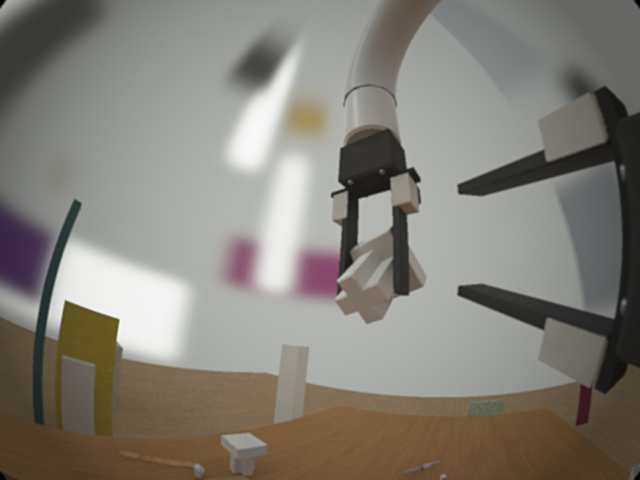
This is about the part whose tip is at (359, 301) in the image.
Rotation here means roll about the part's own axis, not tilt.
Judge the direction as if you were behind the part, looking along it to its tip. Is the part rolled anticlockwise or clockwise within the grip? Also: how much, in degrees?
17° clockwise
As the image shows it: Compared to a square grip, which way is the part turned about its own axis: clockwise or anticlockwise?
anticlockwise
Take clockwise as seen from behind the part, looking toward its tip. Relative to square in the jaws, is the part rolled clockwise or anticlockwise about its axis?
clockwise
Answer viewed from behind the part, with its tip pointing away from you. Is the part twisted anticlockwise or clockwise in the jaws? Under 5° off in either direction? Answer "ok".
clockwise
